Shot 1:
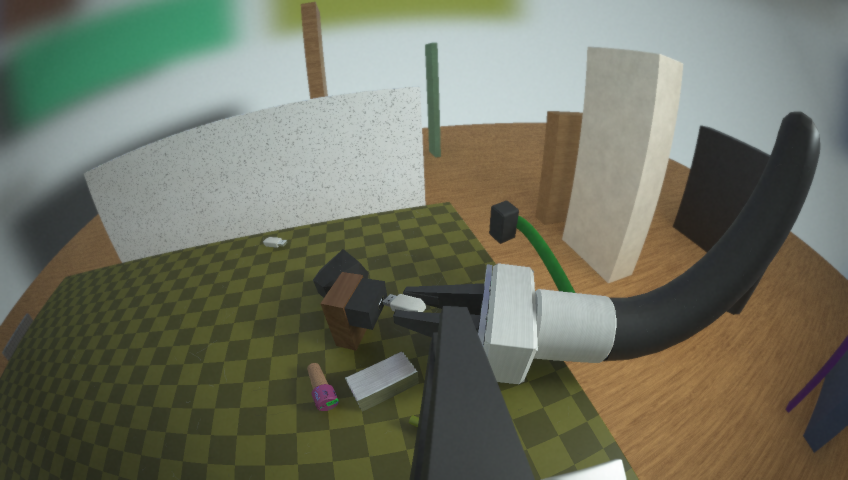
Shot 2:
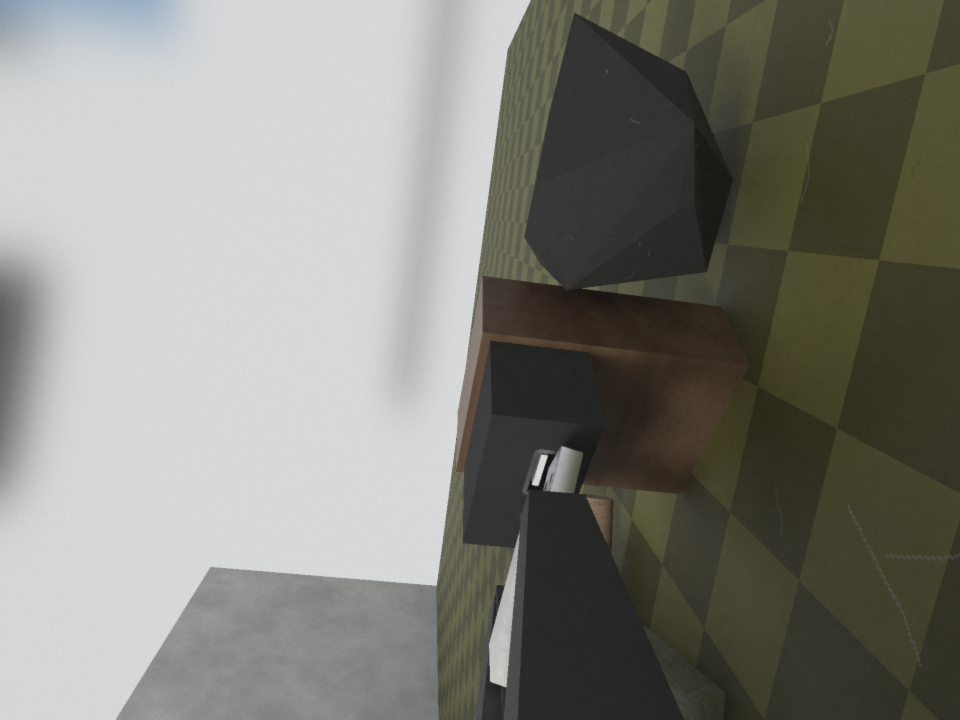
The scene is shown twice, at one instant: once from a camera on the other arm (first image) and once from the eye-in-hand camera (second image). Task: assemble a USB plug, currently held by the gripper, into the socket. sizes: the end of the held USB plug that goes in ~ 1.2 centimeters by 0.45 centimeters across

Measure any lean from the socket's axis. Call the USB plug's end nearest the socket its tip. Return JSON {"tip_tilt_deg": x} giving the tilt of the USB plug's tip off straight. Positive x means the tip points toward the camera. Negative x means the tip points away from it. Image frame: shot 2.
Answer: {"tip_tilt_deg": 17}
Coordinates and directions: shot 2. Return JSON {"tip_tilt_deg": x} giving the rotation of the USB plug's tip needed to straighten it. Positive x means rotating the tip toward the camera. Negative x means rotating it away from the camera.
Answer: {"tip_tilt_deg": -17}
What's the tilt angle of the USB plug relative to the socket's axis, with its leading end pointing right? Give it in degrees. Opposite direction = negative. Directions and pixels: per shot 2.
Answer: 19
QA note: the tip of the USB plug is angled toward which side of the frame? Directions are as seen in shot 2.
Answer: Right
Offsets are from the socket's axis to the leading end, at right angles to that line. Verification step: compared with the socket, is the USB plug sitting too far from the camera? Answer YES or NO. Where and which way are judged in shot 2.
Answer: NO
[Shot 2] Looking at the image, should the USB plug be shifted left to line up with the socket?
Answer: Yes
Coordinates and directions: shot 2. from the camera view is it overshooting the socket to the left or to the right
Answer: to the right
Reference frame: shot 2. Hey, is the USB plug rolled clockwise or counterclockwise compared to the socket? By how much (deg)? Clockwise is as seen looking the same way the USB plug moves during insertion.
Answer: 1° clockwise
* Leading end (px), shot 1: [386, 299]
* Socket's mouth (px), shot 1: [381, 302]
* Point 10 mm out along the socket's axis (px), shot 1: [391, 304]
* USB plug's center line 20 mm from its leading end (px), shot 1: [402, 303]
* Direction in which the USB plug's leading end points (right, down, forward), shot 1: [-0.79, -0.07, 0.61]
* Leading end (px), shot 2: [565, 459]
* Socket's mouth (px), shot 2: [544, 473]
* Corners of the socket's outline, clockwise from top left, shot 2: [538, 452], [562, 454], [549, 494], [526, 492]
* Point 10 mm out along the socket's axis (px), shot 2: [548, 512]
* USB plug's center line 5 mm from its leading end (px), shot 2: [560, 482]
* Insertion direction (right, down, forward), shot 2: [0.00, -0.64, 0.77]
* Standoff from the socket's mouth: 2.6 mm
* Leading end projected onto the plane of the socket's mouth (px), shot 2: [564, 450]
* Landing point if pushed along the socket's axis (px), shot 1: [384, 299]
